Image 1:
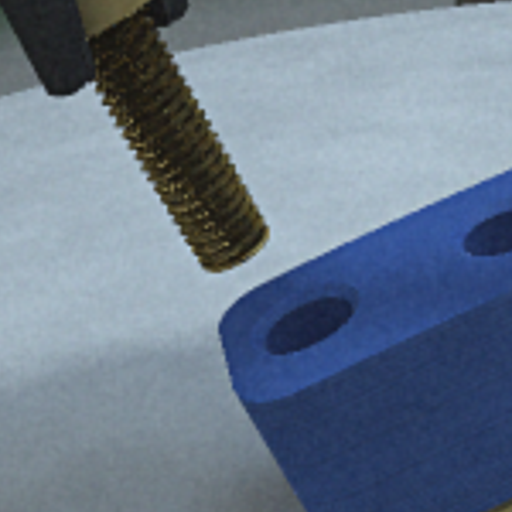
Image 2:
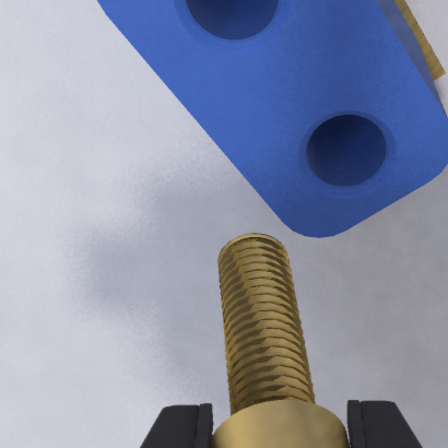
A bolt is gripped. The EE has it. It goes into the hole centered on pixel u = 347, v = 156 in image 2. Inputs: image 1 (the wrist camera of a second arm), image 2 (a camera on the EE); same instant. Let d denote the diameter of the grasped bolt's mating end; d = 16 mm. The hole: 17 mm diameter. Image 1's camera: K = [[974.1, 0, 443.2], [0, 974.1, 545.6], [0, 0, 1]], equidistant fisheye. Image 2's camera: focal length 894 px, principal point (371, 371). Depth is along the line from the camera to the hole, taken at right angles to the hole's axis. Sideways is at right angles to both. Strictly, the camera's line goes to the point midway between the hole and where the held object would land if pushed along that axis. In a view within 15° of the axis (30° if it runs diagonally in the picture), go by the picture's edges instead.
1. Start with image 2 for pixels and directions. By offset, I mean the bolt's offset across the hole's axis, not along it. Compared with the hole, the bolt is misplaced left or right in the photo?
Left

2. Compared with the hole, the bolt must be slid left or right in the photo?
Right

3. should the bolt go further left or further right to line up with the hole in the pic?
further right

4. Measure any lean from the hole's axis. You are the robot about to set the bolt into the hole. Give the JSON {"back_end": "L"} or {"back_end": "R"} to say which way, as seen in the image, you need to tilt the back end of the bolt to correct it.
{"back_end": "L"}

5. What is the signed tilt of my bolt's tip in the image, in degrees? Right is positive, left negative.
-2°

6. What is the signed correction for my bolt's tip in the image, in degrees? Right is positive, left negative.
2°

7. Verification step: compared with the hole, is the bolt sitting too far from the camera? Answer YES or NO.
YES
